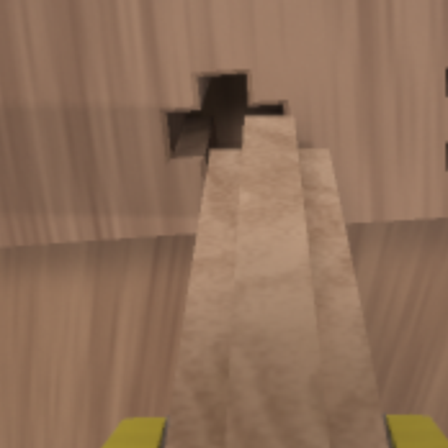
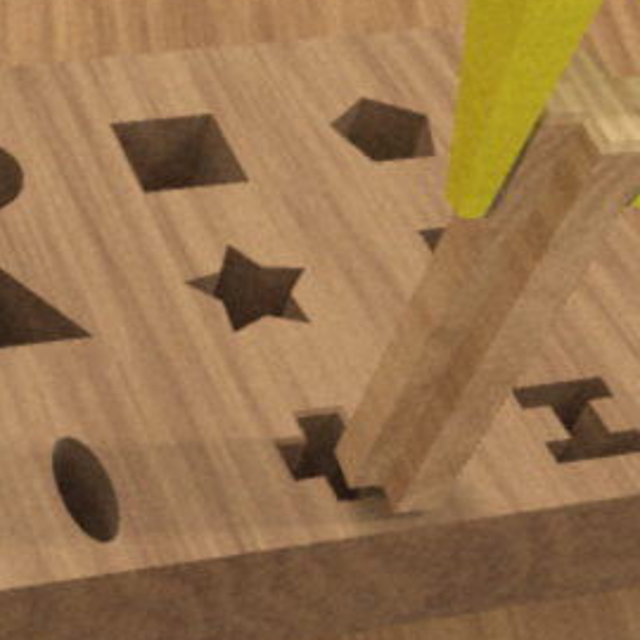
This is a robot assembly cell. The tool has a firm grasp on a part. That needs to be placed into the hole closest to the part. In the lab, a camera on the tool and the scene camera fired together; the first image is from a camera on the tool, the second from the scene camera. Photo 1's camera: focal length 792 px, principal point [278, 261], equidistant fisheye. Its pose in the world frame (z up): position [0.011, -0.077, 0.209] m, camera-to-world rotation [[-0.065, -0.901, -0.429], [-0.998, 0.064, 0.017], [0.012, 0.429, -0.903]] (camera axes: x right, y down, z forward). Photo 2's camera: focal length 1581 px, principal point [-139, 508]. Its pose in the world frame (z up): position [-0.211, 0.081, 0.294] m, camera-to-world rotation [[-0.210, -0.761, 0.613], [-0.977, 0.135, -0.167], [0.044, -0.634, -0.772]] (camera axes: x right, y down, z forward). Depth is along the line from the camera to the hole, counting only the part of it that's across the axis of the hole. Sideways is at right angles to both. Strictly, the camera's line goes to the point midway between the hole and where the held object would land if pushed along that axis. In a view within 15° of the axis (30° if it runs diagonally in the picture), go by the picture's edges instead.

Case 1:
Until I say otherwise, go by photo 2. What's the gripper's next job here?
Swing the part's rear end 3 deg to the left and 3 deg away from the viewer, pivoting on its leading end. Roll it 3 deg anticlockwise, as seen from its rear end. Shift the part 0.0107 m to the left and 0.0005 m away from the viewer. Then push it straight in.
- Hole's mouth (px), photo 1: [226, 132]
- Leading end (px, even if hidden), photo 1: [269, 169]
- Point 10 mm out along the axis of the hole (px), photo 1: [223, 147]
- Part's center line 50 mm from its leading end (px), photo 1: [273, 311]
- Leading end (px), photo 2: [394, 468]
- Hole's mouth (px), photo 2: [339, 452]
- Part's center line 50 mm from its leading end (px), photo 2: [492, 291]
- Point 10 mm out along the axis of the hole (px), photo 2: [353, 418]
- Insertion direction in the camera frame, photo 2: [-0.04, 0.63, 0.77]
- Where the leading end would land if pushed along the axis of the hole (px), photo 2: [391, 475]
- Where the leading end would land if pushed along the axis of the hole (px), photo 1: [269, 165]
